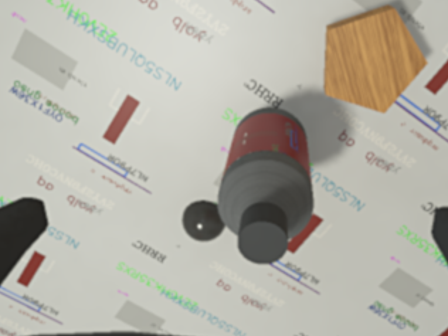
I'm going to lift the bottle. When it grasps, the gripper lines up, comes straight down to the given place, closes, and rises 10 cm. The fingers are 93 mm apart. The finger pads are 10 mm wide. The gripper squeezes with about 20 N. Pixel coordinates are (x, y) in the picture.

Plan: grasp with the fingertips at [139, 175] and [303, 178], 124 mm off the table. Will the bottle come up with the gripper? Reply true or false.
false
